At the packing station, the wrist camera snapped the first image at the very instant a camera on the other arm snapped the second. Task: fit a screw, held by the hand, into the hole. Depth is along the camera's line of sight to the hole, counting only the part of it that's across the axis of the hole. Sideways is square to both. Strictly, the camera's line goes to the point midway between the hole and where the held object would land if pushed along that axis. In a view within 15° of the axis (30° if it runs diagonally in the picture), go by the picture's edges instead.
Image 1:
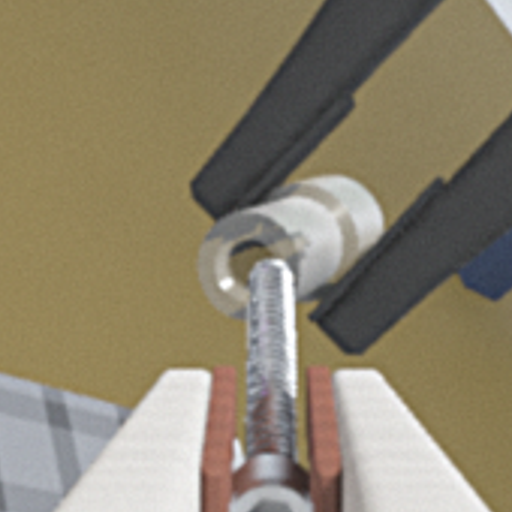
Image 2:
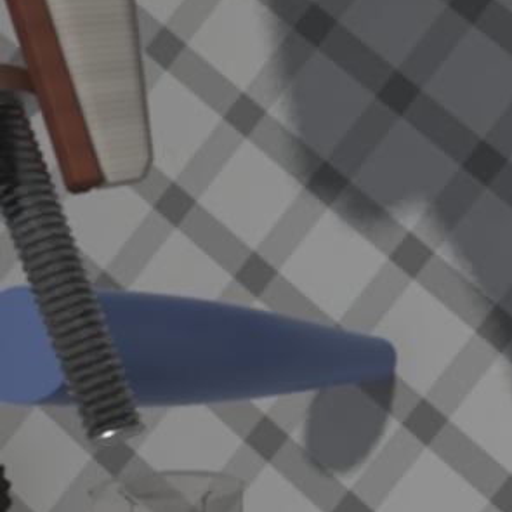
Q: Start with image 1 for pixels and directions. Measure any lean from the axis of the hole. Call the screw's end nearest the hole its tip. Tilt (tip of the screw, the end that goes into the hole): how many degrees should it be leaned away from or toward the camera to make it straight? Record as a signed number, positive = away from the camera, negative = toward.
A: -2°
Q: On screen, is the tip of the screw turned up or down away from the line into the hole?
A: up
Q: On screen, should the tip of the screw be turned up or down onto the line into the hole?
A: down
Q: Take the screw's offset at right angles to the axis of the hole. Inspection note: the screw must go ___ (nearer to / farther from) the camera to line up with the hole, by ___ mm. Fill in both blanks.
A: Farther from, 2.8 mm
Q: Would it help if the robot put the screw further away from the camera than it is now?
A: Yes
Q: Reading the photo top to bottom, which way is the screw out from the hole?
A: Toward the bottom
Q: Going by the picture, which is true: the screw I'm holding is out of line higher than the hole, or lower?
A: lower
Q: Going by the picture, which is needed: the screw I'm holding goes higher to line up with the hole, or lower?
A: higher
